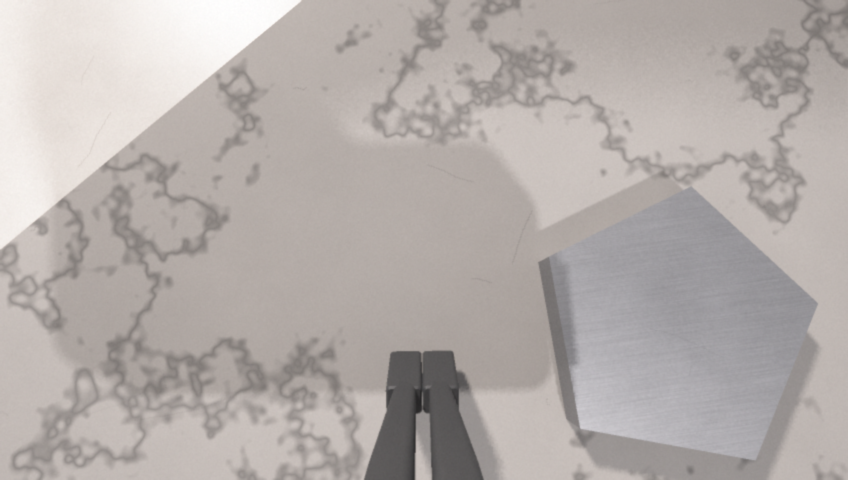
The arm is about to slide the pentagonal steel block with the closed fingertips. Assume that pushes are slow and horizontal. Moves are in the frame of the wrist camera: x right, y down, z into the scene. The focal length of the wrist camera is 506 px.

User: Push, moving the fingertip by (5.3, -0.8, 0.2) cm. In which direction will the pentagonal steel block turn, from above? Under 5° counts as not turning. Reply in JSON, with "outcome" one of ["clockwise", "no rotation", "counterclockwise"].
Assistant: {"outcome": "no rotation"}

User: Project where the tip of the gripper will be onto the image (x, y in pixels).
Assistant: (609, 333)

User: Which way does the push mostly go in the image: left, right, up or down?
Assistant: right

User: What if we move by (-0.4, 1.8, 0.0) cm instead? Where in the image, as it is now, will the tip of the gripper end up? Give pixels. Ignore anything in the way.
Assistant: (406, 425)

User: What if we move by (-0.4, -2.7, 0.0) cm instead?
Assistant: (406, 265)

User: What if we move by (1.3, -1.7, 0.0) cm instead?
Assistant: (467, 300)
